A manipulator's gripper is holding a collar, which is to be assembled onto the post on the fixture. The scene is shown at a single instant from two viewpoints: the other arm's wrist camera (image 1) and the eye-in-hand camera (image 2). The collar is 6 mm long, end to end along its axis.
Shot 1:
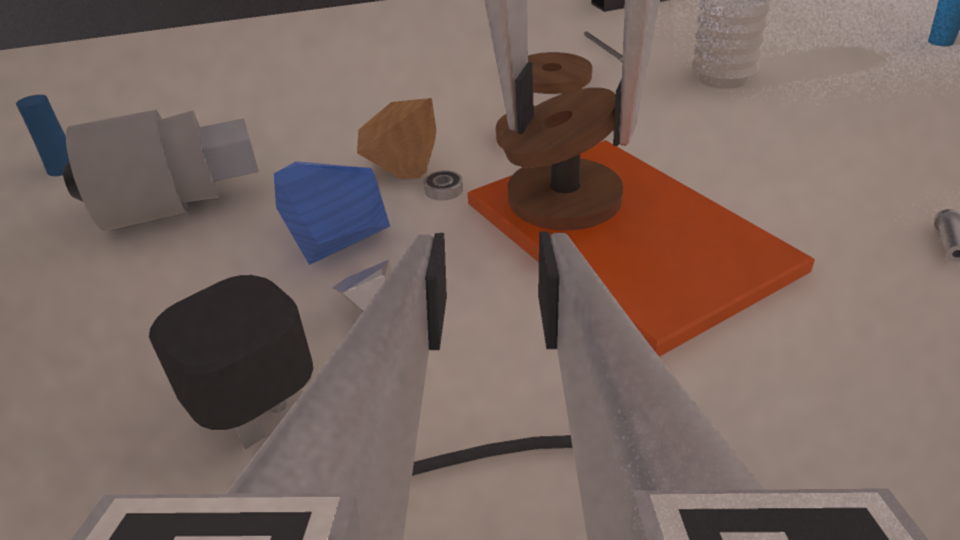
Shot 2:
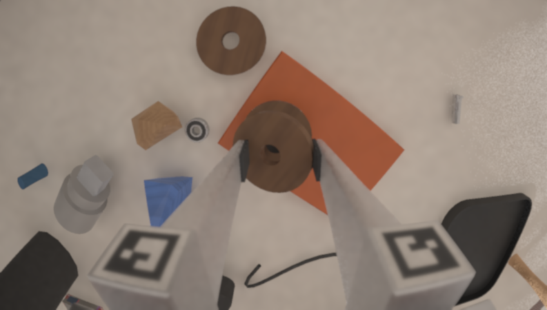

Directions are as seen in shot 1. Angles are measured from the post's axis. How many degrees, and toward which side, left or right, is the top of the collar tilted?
21 degrees, left
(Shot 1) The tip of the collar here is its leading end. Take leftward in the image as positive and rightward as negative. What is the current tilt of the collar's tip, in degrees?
-21°
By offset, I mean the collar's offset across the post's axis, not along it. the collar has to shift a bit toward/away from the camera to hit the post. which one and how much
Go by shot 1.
away, 1.2 mm
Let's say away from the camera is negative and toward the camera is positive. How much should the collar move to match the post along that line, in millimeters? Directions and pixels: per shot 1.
-1.2 mm
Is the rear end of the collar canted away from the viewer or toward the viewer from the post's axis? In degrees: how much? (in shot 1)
2 degrees away
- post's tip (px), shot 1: (565, 151)
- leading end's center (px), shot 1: (562, 133)
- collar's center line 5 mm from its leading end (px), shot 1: (558, 121)
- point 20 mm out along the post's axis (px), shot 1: (567, 100)
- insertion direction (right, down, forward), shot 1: [0.05, 0.79, 0.61]
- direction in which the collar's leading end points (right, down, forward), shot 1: [0.40, 0.76, 0.51]
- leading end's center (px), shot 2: (274, 151)
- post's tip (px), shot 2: (275, 144)
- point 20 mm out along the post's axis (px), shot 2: (275, 156)
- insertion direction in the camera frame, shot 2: [0.00, -0.31, 0.95]
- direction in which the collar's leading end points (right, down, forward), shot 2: [0.36, -0.36, 0.86]
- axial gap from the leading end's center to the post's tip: 7.9 mm
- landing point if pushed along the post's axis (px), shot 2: (274, 146)
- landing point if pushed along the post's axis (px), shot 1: (562, 153)
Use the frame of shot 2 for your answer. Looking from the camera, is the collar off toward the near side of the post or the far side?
Far side
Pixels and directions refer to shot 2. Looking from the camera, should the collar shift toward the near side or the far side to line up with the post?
Near side
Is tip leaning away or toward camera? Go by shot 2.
toward
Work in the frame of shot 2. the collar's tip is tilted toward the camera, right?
yes
